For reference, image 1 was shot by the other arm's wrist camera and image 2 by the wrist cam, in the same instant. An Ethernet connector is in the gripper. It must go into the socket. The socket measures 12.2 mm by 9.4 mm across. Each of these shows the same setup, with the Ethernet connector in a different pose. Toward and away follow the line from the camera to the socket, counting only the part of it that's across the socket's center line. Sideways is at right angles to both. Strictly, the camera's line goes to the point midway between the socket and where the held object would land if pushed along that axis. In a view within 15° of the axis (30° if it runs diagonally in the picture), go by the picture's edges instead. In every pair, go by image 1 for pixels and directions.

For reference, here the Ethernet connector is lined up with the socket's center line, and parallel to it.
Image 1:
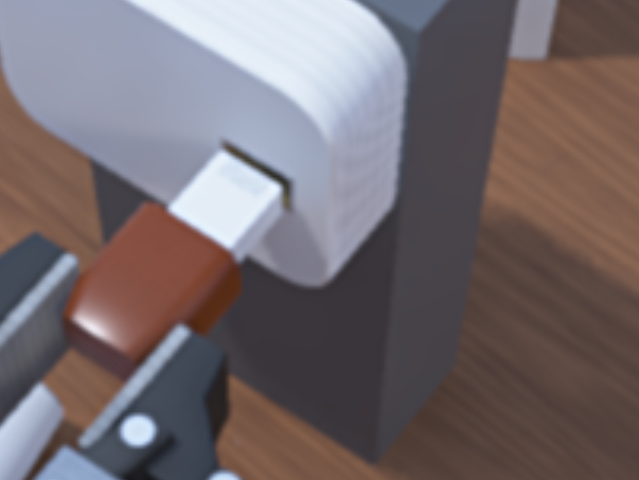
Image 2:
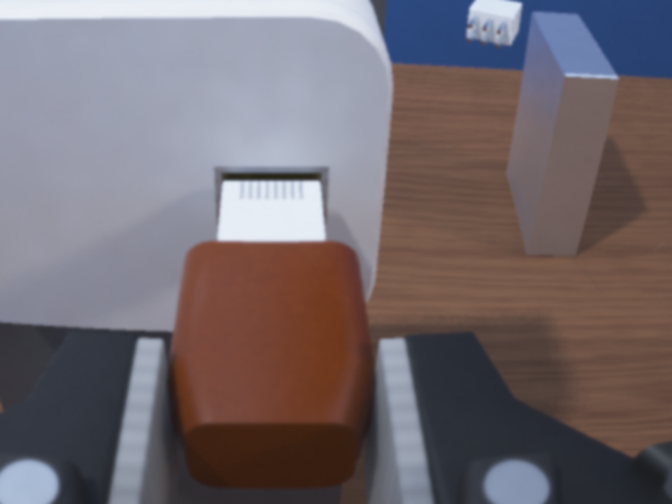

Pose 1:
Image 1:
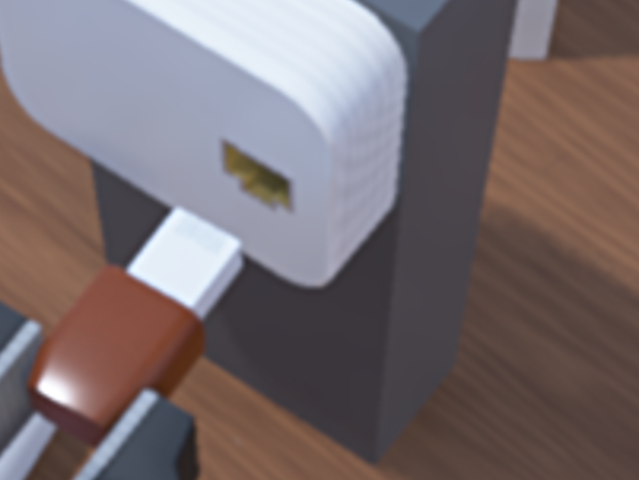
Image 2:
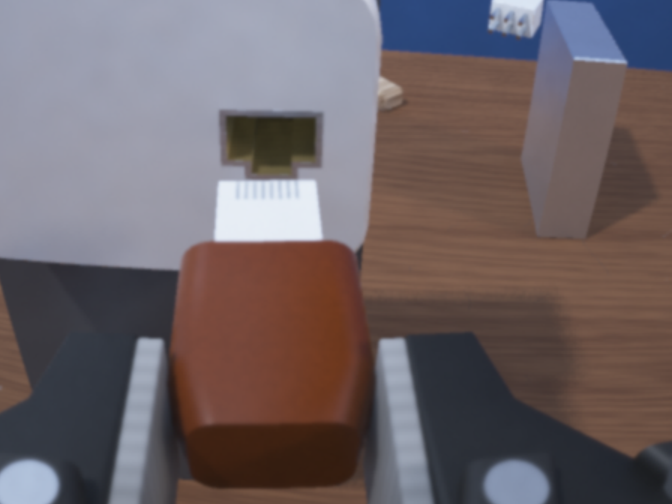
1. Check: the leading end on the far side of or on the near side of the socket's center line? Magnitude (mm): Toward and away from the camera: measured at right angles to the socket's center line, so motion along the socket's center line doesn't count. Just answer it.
1.3 mm to the far side
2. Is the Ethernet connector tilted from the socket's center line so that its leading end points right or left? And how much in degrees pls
3° left
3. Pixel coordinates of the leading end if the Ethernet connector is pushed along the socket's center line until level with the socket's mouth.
(258, 181)

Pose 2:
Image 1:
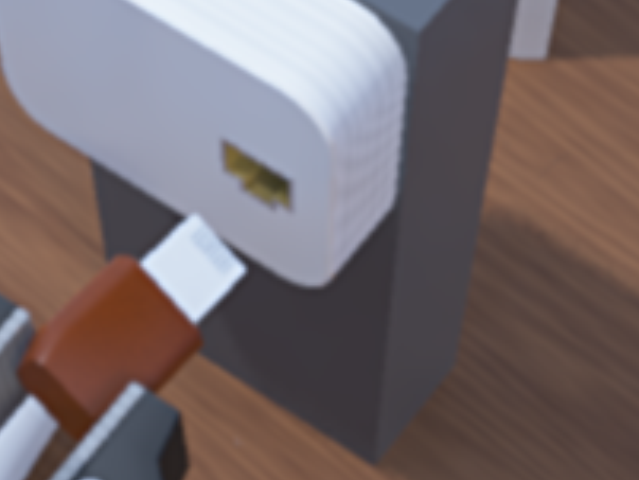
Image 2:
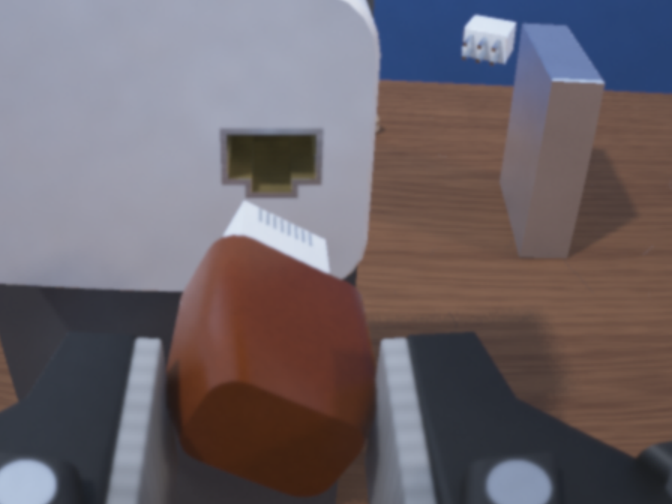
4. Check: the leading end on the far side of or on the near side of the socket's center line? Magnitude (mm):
4.7 mm to the far side
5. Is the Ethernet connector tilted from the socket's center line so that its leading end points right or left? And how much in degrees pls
4° right
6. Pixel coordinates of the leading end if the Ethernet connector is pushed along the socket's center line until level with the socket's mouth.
(258, 195)

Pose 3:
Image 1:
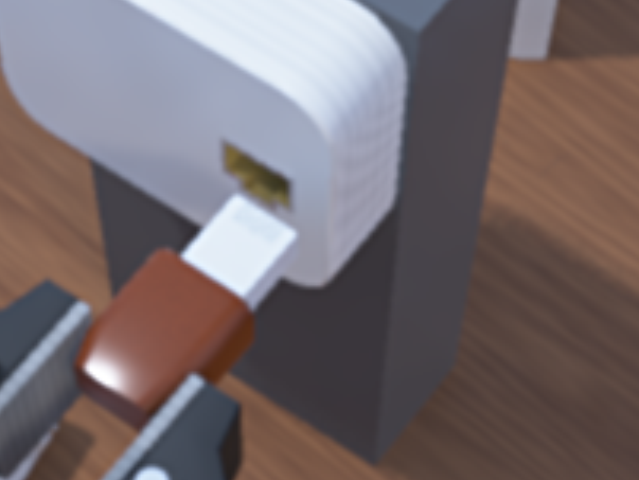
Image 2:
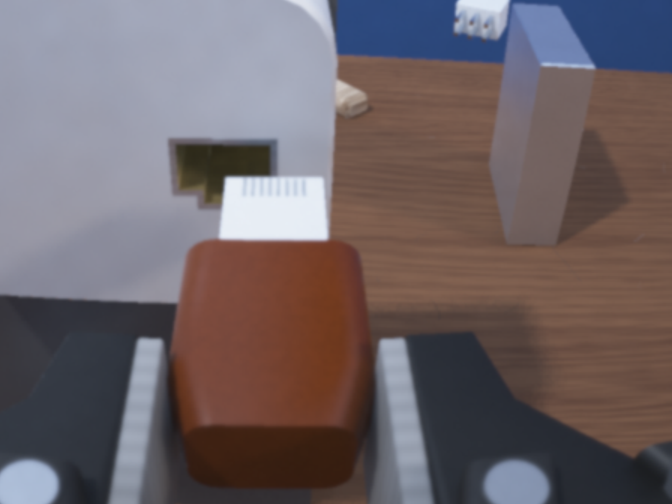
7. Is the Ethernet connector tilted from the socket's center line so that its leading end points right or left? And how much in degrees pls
0°
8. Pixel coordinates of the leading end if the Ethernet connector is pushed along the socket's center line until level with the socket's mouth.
(291, 197)

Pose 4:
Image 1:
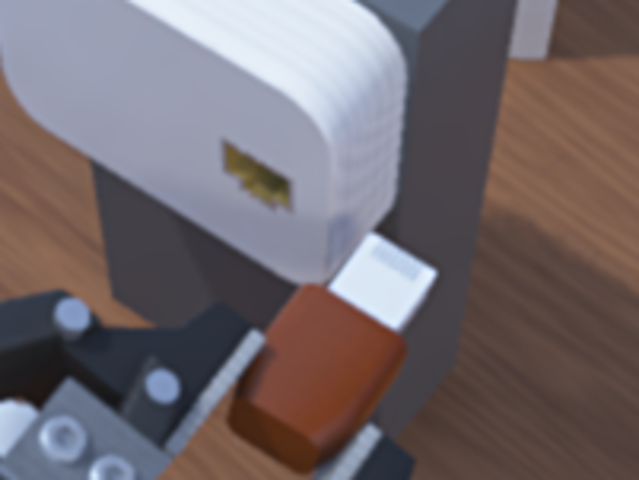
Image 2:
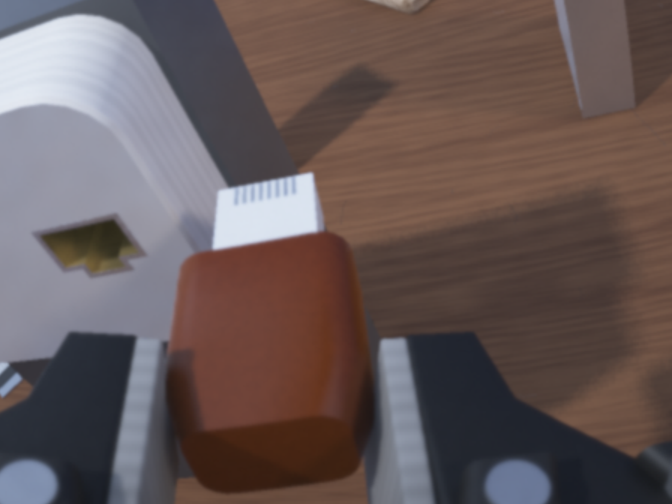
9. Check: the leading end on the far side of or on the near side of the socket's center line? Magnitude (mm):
10.7 mm to the near side
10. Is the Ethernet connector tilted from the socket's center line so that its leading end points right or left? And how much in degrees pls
2° left
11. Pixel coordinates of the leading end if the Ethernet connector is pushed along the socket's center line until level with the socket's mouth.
(402, 259)
